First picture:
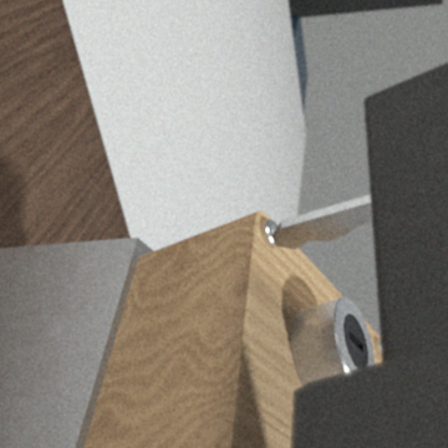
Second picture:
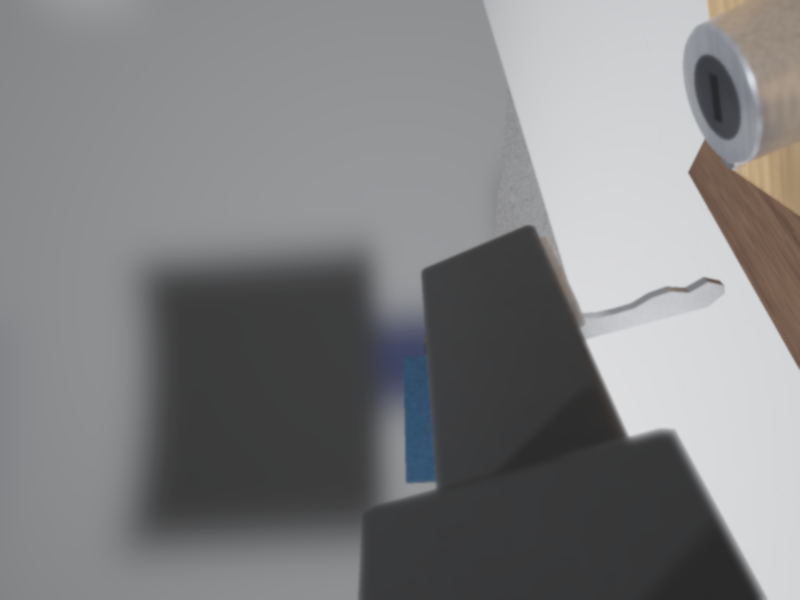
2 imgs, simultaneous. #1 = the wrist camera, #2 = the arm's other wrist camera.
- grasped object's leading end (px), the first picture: (275, 239)
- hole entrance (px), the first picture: (356, 341)
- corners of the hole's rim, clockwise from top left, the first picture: (348, 329), (362, 344), (363, 353), (349, 339)
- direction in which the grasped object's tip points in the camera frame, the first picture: [-0.93, 0.30, 0.22]
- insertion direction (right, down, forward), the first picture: [-0.89, 0.36, 0.28]
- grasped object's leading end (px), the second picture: (722, 286)
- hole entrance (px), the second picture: (716, 98)
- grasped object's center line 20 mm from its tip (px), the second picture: (616, 315)
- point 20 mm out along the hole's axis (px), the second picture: (581, 158)
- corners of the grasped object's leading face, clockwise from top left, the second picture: (719, 280), (725, 285), (724, 293), (719, 287)
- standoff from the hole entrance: 0.002 m
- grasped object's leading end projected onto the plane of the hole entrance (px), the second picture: (732, 283)
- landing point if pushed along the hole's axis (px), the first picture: (267, 242)

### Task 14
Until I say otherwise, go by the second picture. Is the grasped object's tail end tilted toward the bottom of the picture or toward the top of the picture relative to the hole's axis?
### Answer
up

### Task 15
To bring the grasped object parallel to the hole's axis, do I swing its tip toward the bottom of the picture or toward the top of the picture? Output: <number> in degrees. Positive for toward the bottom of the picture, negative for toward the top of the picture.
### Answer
-4

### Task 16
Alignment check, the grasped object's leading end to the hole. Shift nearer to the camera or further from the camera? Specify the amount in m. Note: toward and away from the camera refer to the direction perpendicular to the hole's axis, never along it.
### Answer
nearer, 0.025 m

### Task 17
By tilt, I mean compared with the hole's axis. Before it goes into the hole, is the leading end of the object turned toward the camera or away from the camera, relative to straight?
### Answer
away

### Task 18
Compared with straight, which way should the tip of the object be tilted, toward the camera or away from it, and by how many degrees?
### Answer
Toward the camera, 3°
